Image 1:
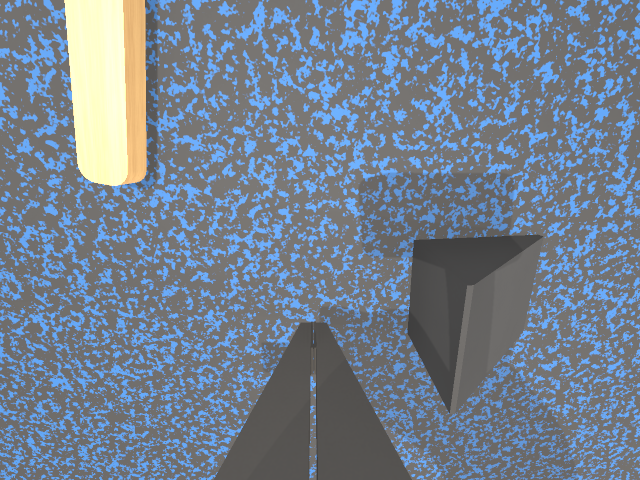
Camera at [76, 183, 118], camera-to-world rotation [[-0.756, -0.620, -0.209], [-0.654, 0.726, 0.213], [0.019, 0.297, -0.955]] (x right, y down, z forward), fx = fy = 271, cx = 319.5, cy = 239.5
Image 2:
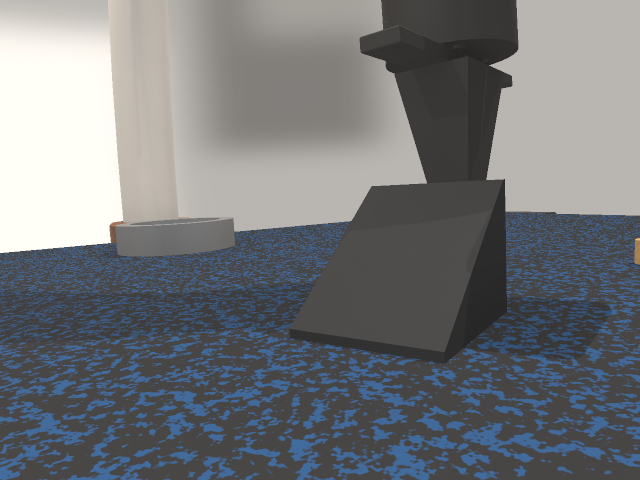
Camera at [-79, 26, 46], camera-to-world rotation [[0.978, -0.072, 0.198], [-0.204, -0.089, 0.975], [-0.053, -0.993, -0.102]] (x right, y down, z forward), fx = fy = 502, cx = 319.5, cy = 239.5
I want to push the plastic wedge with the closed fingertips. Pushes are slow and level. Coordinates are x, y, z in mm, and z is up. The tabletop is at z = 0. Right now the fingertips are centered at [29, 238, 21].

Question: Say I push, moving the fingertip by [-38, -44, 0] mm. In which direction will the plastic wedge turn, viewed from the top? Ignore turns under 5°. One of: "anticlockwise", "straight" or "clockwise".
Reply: straight

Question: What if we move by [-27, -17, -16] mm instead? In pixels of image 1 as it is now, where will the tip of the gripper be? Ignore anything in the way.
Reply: [378, 321]
